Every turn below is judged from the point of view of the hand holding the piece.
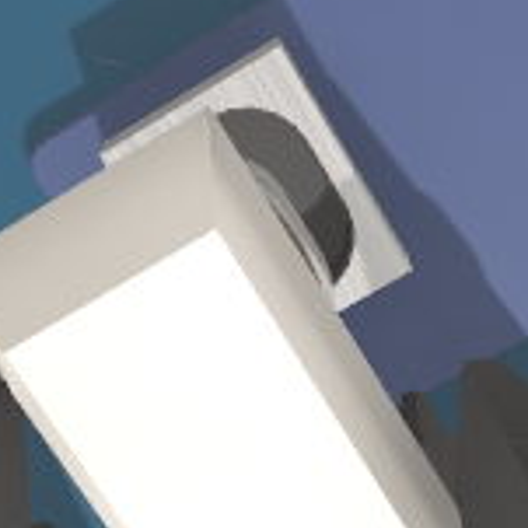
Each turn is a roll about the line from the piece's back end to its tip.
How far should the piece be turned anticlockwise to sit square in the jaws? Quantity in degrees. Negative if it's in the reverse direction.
-31
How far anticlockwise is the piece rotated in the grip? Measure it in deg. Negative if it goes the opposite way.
31
